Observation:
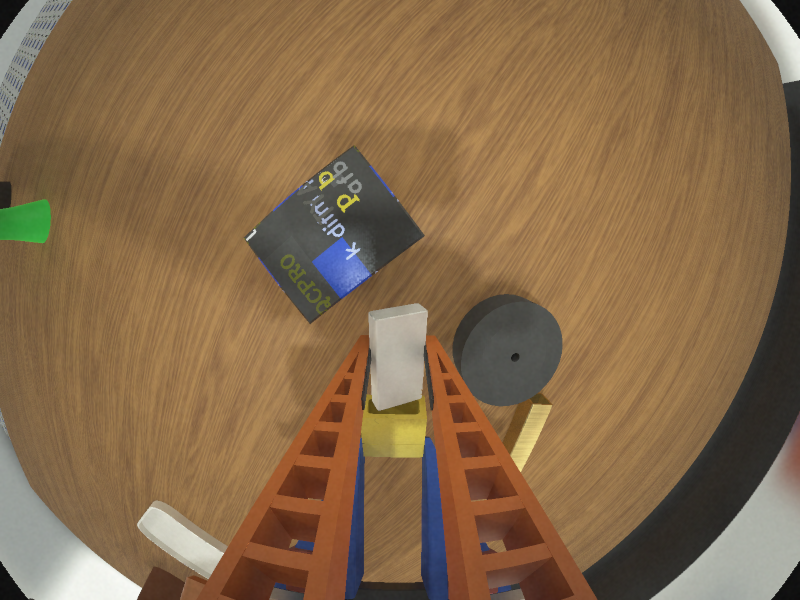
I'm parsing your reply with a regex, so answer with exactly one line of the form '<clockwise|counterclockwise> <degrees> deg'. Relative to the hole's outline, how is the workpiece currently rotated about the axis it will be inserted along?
counterclockwise 25 deg
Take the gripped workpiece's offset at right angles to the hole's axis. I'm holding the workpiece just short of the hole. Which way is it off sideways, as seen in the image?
Right.
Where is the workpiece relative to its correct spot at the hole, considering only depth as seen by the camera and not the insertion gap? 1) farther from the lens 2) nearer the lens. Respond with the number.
1
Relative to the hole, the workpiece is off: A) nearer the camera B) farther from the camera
B
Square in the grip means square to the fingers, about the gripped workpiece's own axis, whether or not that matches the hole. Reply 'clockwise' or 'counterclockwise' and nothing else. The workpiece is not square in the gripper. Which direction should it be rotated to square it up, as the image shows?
clockwise
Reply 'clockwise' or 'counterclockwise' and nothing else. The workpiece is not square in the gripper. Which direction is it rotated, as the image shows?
counterclockwise
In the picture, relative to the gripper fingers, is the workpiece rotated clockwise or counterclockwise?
It's rotated counterclockwise.
